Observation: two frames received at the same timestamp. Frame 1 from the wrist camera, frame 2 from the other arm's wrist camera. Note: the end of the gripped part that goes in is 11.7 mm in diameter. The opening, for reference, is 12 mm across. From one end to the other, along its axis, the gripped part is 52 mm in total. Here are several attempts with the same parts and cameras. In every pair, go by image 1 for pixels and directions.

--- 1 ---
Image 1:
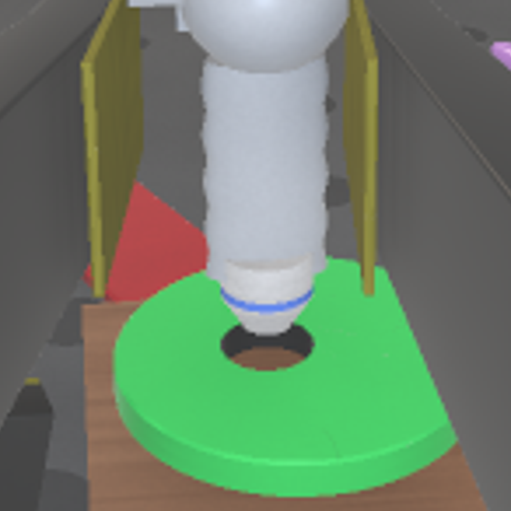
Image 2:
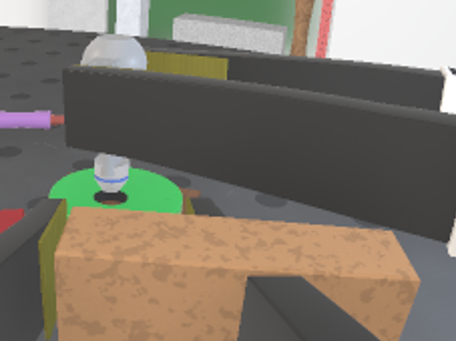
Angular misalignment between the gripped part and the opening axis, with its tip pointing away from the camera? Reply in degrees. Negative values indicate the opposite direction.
0

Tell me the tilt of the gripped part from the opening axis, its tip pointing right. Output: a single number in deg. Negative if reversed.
0

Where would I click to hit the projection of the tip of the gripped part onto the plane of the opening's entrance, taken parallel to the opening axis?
[267, 343]

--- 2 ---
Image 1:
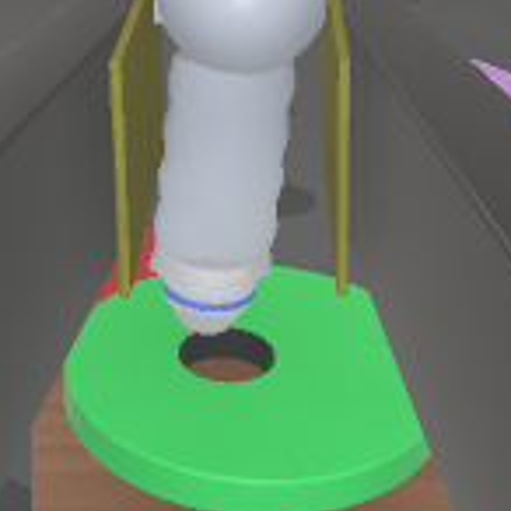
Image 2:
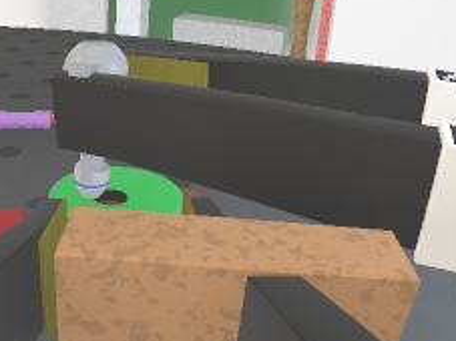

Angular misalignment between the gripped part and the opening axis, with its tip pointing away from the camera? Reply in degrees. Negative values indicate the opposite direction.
0

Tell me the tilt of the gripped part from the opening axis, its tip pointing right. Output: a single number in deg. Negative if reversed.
-3

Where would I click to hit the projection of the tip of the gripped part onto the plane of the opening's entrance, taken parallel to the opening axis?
[204, 326]

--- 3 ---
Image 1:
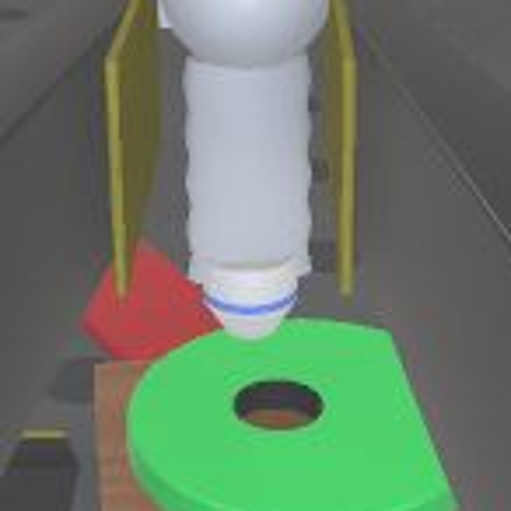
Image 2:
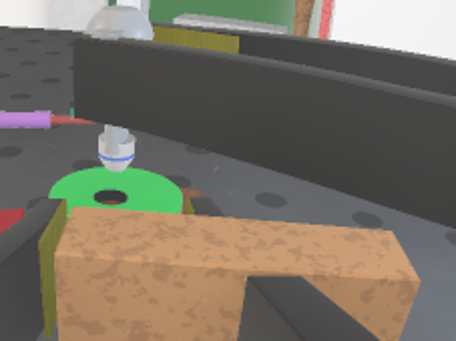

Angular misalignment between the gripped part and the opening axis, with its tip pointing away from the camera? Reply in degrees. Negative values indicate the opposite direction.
0

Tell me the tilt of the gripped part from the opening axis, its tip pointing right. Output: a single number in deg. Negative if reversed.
1

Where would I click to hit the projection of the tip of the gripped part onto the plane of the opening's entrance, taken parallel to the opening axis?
[249, 418]

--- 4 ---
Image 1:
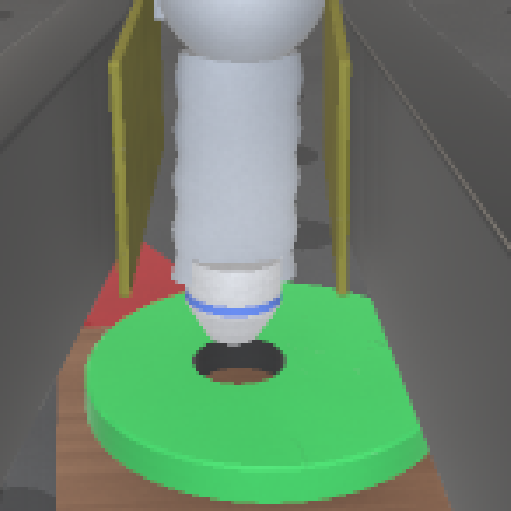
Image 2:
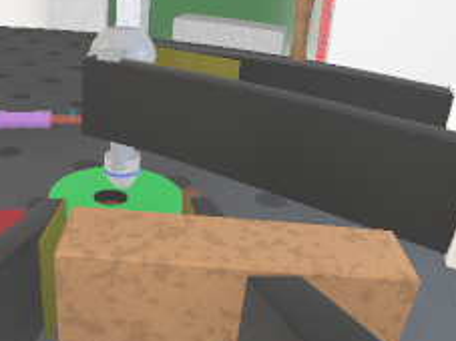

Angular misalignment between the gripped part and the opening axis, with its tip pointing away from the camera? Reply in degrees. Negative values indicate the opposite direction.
-2

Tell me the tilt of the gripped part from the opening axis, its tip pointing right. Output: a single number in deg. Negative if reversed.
-1

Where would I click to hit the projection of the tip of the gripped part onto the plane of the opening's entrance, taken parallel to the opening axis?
[232, 377]

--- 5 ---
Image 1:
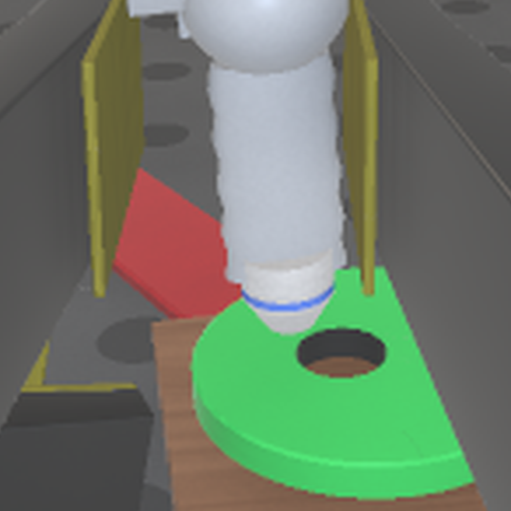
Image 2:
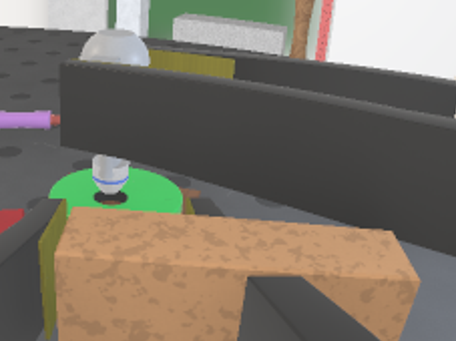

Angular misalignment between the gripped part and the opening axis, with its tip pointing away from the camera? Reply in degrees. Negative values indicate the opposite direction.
2

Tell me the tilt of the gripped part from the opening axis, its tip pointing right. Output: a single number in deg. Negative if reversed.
2

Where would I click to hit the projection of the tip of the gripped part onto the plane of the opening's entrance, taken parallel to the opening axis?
[292, 364]

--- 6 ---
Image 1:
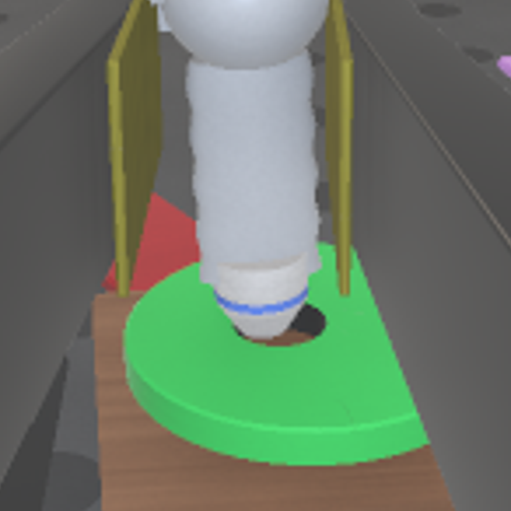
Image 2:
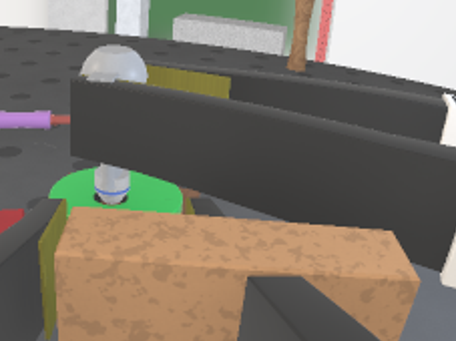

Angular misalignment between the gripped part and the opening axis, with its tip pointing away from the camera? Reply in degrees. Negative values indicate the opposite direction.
1

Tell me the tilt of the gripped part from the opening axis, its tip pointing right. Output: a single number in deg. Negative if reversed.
2

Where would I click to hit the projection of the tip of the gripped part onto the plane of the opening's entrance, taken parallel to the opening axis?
[263, 327]
